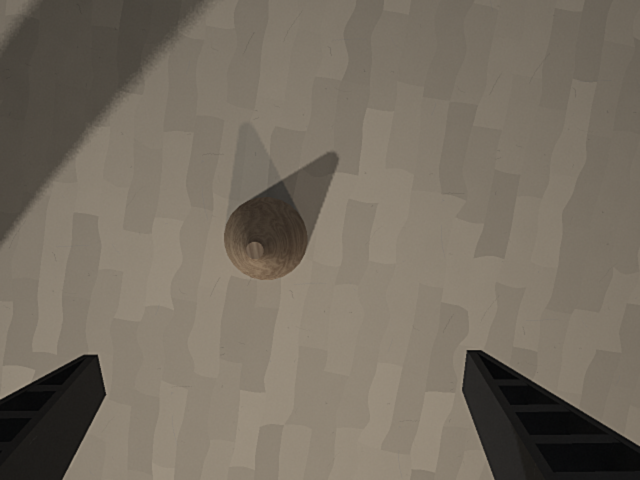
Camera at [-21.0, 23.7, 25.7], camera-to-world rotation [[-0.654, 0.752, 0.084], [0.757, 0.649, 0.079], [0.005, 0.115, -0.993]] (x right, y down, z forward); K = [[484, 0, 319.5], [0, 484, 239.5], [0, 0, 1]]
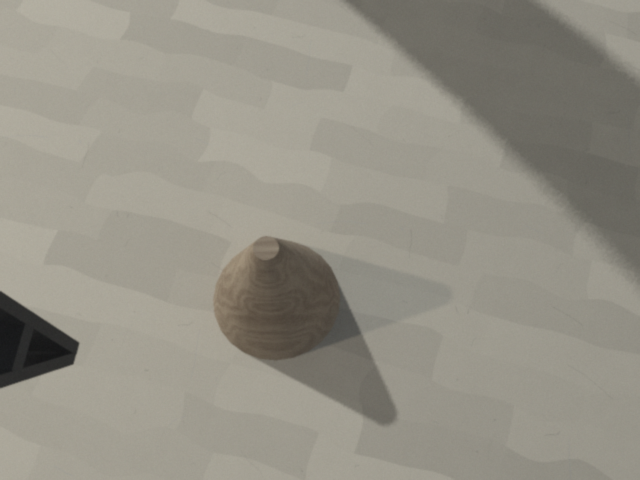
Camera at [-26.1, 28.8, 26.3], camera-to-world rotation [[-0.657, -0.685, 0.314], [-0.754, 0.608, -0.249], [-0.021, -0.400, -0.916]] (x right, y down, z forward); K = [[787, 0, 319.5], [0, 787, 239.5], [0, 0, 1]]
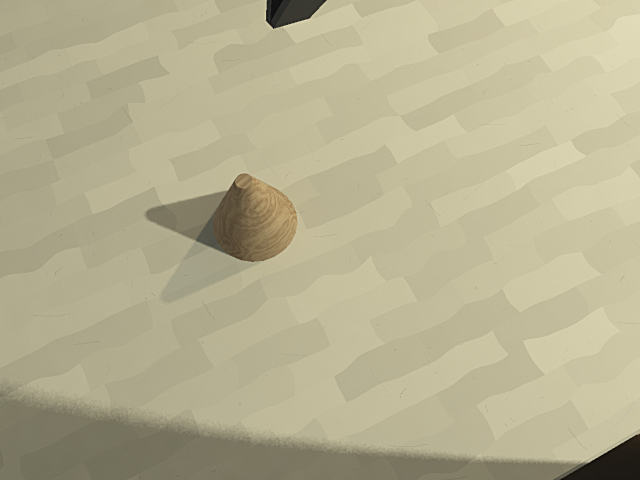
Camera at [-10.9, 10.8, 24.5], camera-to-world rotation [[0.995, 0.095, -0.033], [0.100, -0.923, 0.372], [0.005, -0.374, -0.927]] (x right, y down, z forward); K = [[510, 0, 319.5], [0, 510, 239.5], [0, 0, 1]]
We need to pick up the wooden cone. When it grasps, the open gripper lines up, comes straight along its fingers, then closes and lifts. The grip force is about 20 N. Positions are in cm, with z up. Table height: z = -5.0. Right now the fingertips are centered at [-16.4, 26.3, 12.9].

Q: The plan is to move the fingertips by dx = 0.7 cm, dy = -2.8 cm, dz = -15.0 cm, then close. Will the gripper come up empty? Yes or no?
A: No

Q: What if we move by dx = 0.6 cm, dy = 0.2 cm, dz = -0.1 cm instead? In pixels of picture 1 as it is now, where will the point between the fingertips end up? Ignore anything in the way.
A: [275, 392]

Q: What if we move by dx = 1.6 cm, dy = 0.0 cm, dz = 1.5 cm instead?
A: [237, 443]

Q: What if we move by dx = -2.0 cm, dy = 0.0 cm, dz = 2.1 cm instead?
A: [334, 343]

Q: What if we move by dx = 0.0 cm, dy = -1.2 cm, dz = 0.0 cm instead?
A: [249, 345]
